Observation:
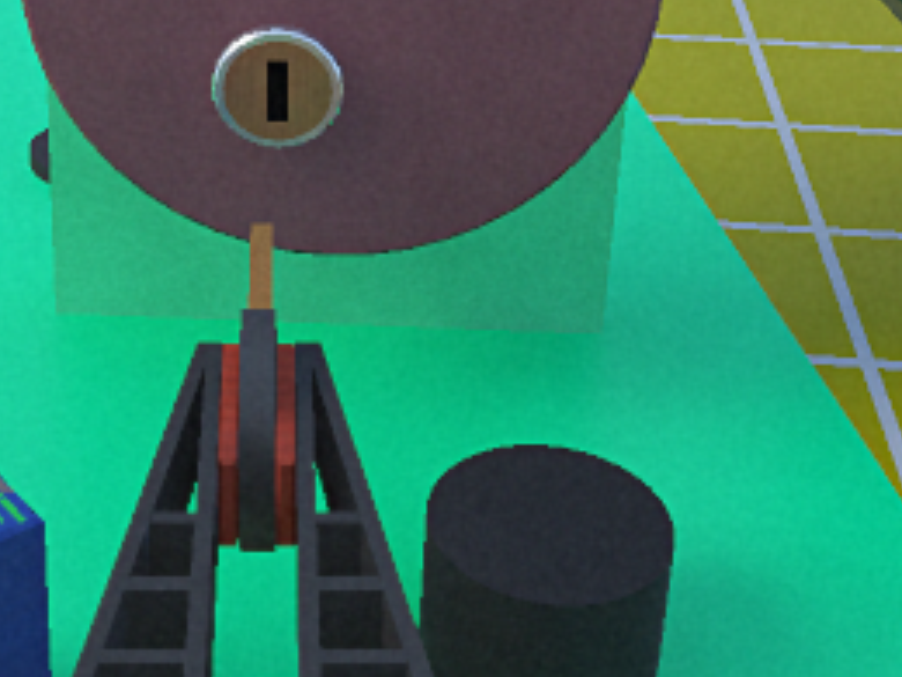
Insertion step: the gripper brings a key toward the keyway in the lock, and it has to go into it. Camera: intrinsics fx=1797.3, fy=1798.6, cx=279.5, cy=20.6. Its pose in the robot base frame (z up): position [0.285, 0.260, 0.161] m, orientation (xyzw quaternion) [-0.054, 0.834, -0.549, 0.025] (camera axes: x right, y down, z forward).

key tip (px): (262, 244)
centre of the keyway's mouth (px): (277, 91)
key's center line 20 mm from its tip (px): (260, 342)
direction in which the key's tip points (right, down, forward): [0.00, -0.39, 0.92]
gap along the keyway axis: 40.4 mm
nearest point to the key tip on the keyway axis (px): (262, 244)
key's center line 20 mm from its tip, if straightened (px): (252, 342)
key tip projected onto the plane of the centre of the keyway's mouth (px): (277, 91)

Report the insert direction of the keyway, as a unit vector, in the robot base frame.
[0.08, -1.00, 0.00]

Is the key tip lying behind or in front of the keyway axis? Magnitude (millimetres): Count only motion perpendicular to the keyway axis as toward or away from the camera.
0.0 mm

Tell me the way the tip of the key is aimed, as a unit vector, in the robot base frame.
[0.12, -0.99, 0.00]
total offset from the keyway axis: 0.0 mm
